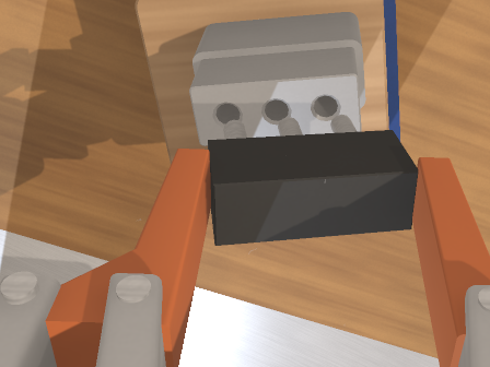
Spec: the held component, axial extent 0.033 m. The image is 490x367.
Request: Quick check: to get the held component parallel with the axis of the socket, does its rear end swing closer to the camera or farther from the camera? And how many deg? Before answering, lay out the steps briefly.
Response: Leading end at (288, 126)
30 mm back along its center line: (314, 200)
If it were straight, that would be at (281, 205)
The difference has a component of 6.5 px closer to the camera
At about 4.48 px/mm, that's 6.5 / 4.48 = 1.5 mm
Its rear end leans asin(1.5 / 30) = 3° that way, so its leading end points farther from the camera
Answer: farther, 3°

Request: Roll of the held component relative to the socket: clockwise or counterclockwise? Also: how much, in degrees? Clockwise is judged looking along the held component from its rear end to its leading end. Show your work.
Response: Across its leading end, its midline runs from (224, 130) to (350, 123)
Matched to the socket, that would run from (225, 137) to (350, 115)
So it's rolled about 8° clockwise
Answer: clockwise, 8°

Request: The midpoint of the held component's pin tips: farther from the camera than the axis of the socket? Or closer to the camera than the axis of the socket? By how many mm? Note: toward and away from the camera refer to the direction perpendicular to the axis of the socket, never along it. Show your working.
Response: Leading end at (288, 126), socket at (276, 111)
Gap along the axis ≈ 13.9 mm
Pushed straight in, it lands at (290, 98)
Its miss has a component of 14.4 px closer to the camera
Scale that way ≈ 3.68 px/mm
Offset = 14.4 / 3.68 = 3.9 mm
Answer: closer, 3.9 mm

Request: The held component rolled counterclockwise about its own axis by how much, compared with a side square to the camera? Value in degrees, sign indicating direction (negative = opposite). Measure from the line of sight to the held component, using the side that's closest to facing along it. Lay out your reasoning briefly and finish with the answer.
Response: Across its leading end, its midline runs from (224, 130) to (350, 123)
Square to the camera, that would run from (228, 148) to (348, 105)
So it's rolled about 19° clockwise
Answer: -19

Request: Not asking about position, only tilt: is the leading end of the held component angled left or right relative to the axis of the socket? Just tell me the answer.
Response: left

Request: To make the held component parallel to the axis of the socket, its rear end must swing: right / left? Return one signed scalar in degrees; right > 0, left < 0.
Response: -11
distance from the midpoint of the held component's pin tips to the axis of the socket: 5.0 mm
